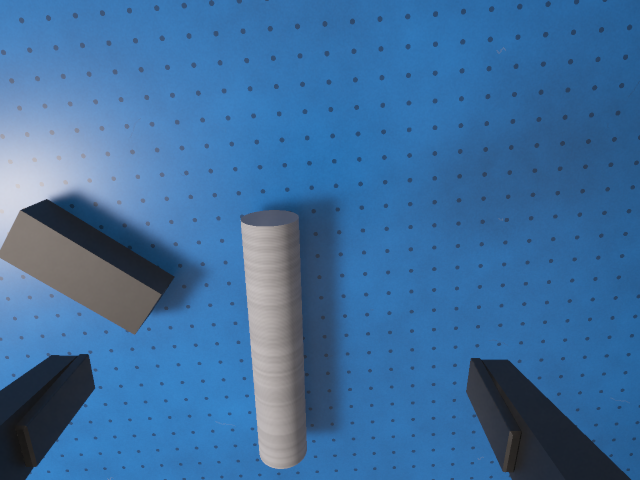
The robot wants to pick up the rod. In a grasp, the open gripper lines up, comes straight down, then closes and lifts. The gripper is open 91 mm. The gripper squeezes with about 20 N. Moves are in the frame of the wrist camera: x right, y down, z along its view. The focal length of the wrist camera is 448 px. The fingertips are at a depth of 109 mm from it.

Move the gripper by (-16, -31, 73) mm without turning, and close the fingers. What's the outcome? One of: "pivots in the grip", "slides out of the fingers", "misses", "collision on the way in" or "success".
success

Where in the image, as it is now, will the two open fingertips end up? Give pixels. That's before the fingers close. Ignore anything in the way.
(145, 242) and (369, 244)
